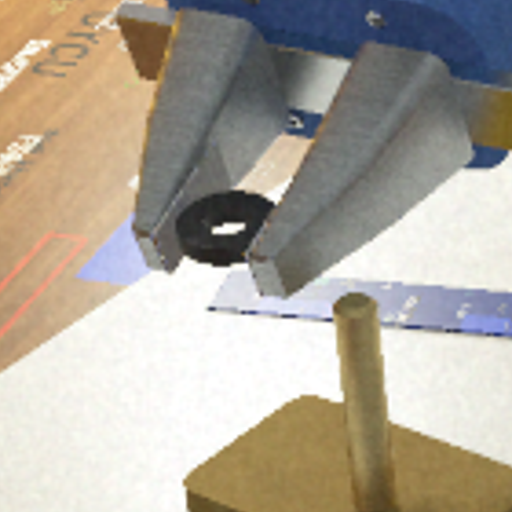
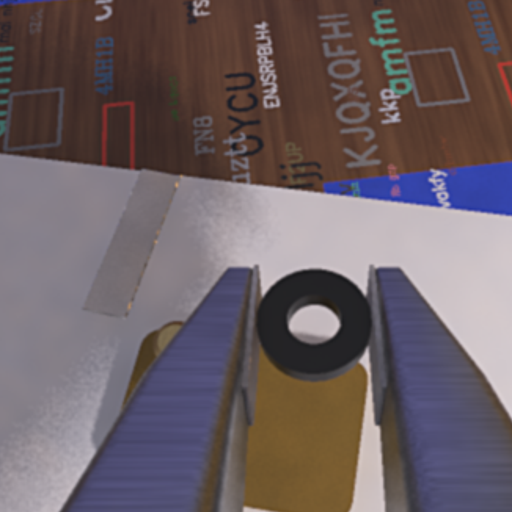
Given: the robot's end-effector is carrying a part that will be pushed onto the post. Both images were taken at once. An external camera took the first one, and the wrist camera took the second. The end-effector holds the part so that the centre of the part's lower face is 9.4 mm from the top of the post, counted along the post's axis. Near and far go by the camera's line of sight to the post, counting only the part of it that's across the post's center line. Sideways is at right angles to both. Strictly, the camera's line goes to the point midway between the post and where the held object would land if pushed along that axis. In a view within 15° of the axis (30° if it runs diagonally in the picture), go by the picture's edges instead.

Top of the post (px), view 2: [174, 340]
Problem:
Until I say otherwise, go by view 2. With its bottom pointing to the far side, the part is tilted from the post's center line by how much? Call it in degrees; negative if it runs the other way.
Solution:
-5
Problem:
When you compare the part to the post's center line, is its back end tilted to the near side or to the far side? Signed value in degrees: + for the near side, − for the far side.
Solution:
-5
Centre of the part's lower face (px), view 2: [314, 328]
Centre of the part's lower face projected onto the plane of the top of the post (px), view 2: [314, 341]
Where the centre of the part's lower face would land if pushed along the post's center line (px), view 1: [235, 273]
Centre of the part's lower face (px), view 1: [230, 237]
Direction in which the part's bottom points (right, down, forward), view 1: [0.06, 0.77, 0.63]
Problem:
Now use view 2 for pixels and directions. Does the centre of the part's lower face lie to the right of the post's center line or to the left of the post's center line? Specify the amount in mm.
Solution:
Right, 29.4 mm
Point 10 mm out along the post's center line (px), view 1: [350, 262]
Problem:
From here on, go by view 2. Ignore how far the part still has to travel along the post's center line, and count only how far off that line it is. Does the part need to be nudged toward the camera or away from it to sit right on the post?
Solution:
Away from it
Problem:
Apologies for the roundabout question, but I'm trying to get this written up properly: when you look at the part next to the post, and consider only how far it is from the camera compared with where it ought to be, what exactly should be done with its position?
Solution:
Move it farther from the camera
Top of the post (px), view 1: [354, 300]
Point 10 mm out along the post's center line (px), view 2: [163, 325]
